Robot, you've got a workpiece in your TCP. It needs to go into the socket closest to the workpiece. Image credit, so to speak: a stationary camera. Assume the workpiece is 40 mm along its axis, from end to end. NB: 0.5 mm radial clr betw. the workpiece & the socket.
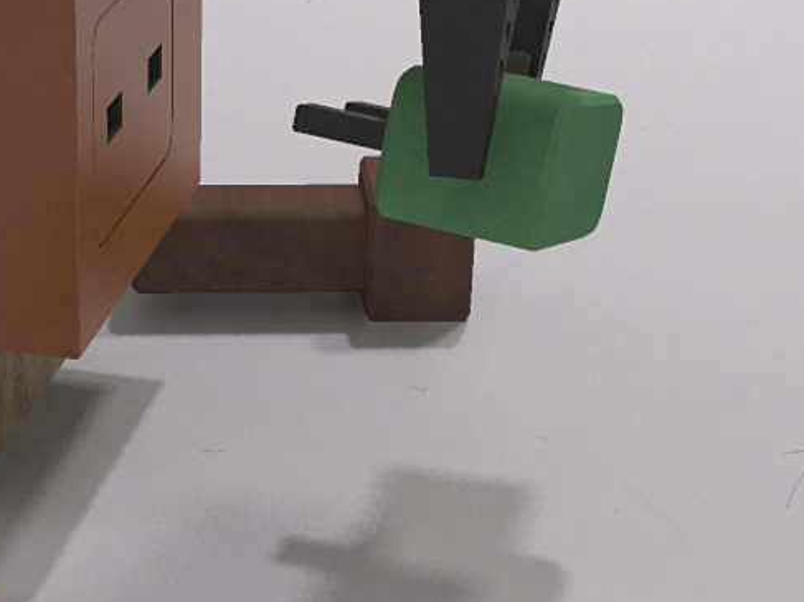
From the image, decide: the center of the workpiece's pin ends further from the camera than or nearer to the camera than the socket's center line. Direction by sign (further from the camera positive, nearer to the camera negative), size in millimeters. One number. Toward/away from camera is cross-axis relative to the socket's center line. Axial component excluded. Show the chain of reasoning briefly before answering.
Leading end at [325, 115], socket at [135, 92]
Gap along the axis ≈ 29.6 mm
Pushed straight in, it lands at [132, 96]
Its miss has a component of 2.6 px nearer to the camera
Scale that way ≈ 1.72 px/mm
Offset = 2.6 / 1.72 = 1.5 mm
Answer: -1.5
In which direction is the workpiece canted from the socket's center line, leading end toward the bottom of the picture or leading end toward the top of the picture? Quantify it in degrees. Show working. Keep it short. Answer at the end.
Leading end at [325, 115]
30 mm back along its center line: [519, 158]
If it were straight, that would be at [528, 134]
The difference has a component of 23.8 px toward the bottom of the picture
At about 6.97 px/mm, that's 23.8 / 6.97 = 3.4 mm
Its back end leans asin(3.4 / 30) = 7° that way, so its leading end points toward the top of the picture
Answer: up, 7 degrees
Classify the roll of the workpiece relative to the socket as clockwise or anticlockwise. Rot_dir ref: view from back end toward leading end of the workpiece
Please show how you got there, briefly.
Across its leading end, its midline runs from [322, 128] to [327, 101]
Matched to the socket, that would run from [324, 127] to [326, 102]
So it's rolled about 18° clockwise
Answer: clockwise
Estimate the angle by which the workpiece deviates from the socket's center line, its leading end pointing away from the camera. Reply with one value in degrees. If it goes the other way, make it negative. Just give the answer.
8
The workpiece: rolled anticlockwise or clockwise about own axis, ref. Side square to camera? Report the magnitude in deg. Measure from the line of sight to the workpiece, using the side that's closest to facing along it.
anticlockwise, 5 degrees
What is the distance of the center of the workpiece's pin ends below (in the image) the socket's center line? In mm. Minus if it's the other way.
0.6
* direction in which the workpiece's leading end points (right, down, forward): [-0.91, -0.24, 0.33]
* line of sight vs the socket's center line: 75 degrees
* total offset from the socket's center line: 1.6 mm
